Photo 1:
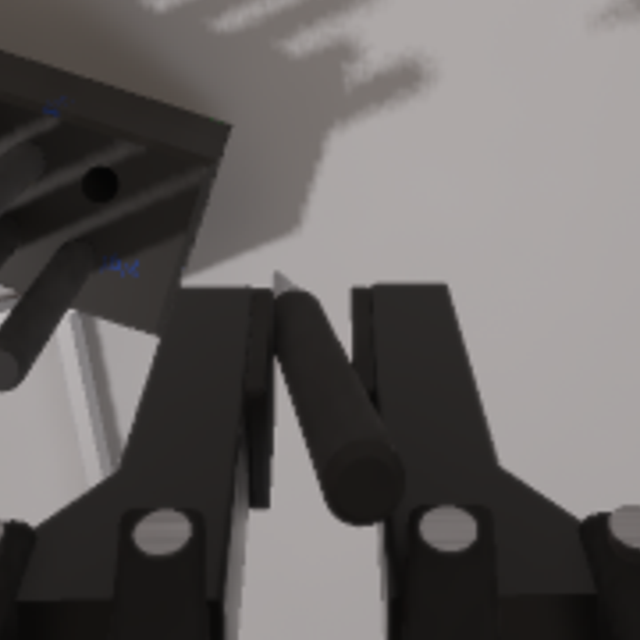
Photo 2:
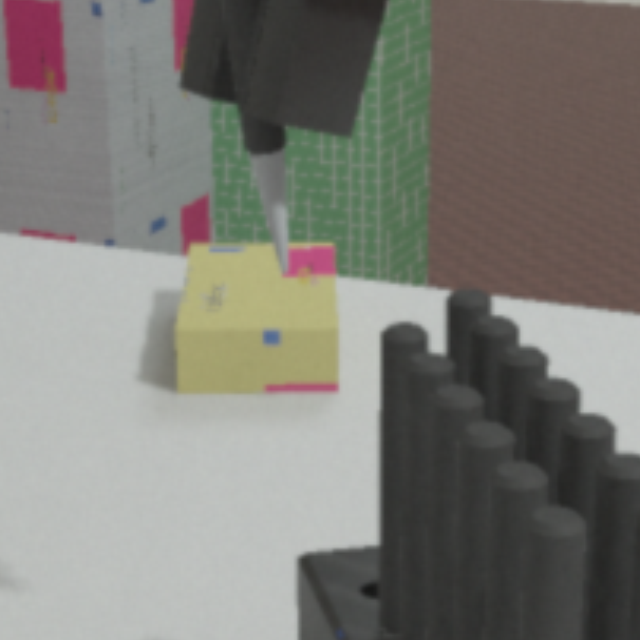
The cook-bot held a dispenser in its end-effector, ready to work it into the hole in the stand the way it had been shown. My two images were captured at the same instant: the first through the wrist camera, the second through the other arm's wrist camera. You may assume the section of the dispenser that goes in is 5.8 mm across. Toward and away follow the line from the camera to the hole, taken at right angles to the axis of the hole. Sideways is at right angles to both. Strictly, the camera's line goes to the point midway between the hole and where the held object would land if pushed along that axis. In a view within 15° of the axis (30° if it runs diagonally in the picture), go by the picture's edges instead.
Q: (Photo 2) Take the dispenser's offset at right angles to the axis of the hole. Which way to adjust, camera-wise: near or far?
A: Near.
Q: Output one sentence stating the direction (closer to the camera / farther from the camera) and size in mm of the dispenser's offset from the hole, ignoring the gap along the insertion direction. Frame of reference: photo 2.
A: The dispenser is 28.2 mm farther from the camera.
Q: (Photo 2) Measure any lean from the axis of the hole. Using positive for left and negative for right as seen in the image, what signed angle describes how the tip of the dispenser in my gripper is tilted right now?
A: -8°
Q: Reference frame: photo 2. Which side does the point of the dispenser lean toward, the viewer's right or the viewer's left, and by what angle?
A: The viewer's right, 8°
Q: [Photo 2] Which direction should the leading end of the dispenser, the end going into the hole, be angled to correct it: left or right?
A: left
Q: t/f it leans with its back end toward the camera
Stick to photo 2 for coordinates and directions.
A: false
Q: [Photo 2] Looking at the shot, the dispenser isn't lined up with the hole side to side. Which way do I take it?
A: Right
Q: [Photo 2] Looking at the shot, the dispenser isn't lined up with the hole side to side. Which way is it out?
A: Left
